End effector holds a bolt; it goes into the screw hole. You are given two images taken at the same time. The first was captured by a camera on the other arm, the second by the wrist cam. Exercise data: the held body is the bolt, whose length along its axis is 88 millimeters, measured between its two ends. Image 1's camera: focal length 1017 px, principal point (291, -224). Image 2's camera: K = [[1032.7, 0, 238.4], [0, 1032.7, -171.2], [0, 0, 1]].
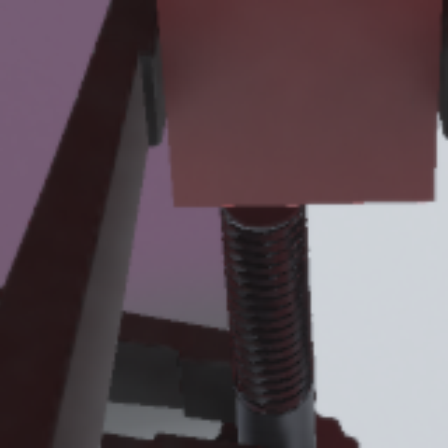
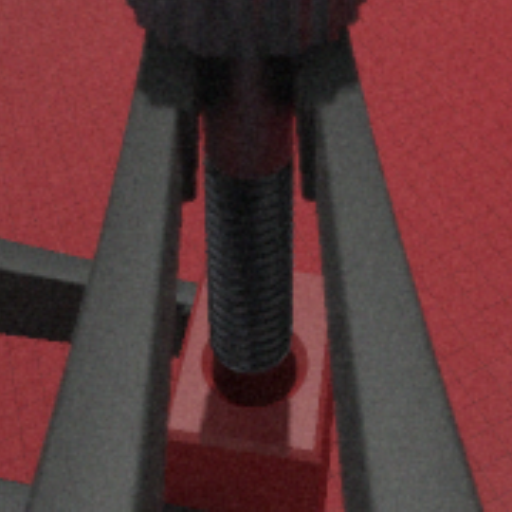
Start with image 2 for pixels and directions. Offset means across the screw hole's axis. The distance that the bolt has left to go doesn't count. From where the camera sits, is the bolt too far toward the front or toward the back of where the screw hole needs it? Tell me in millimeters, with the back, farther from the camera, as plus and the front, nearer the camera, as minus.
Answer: -4.1 mm
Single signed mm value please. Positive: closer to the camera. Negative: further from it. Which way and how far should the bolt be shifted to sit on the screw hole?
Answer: -4.1
